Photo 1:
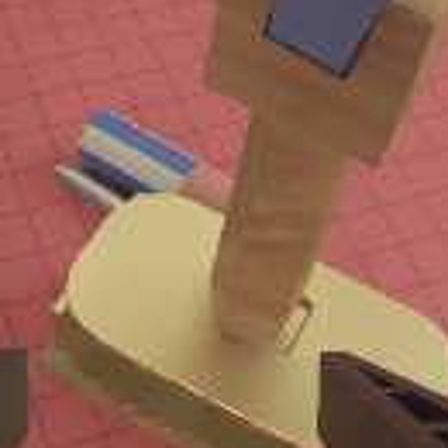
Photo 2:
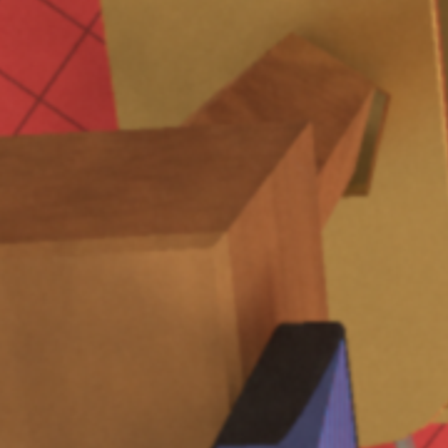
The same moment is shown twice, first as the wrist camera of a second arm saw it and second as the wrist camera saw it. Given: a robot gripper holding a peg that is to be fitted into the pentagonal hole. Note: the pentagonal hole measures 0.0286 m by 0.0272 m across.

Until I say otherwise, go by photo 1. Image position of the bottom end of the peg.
(251, 304)
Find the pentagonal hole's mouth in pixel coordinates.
(261, 309)
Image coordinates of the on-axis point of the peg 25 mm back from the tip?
(269, 252)
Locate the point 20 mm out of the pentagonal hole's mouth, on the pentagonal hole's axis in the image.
(274, 272)
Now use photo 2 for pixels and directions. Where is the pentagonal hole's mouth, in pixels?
(306, 127)
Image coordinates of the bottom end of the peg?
(299, 112)
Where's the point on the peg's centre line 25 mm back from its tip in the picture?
(268, 150)
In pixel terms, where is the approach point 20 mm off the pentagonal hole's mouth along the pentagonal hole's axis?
(275, 159)
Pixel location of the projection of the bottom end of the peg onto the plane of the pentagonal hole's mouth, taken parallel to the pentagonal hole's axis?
(300, 110)
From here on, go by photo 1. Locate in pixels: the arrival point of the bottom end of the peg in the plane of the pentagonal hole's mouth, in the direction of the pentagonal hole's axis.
(251, 306)
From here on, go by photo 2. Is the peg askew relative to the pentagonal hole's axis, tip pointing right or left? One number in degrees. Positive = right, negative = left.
-3.6
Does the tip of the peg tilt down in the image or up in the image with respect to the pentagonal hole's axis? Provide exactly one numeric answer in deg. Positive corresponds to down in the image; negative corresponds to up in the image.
0.3
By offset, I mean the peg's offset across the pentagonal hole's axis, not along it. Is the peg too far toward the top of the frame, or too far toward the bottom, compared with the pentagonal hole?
Too far toward the top
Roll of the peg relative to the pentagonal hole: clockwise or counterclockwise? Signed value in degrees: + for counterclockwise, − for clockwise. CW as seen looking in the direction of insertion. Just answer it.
-1.4
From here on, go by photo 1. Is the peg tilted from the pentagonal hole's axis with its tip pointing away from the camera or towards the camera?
towards
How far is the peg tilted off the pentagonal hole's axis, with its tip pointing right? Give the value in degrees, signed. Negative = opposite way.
-0.6
